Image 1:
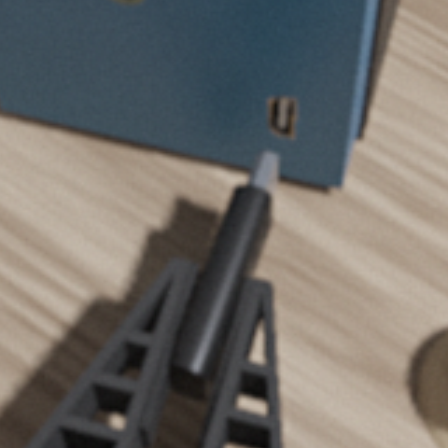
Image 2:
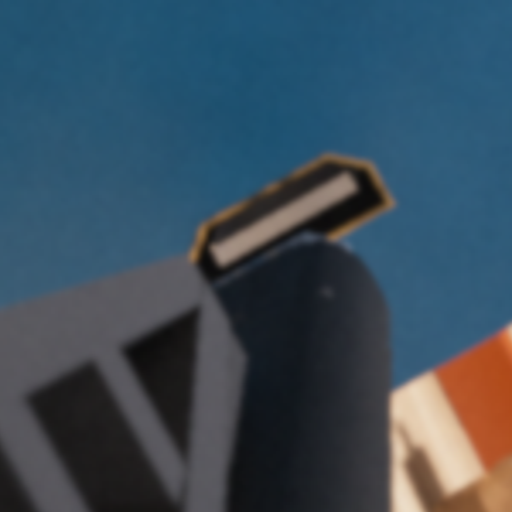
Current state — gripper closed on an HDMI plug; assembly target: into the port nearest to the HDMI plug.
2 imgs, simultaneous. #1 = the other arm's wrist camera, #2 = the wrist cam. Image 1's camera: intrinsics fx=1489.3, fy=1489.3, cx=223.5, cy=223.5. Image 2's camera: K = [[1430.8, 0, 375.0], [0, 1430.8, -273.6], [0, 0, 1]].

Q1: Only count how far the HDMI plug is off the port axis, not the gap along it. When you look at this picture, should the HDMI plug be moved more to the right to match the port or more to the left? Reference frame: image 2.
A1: right

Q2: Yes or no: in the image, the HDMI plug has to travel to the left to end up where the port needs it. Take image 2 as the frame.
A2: No

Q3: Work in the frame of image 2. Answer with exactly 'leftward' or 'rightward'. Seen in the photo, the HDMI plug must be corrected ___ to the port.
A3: rightward

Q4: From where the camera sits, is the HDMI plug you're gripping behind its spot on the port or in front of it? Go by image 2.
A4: Behind

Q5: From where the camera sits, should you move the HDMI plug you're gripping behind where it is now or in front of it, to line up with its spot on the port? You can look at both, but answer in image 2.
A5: In front
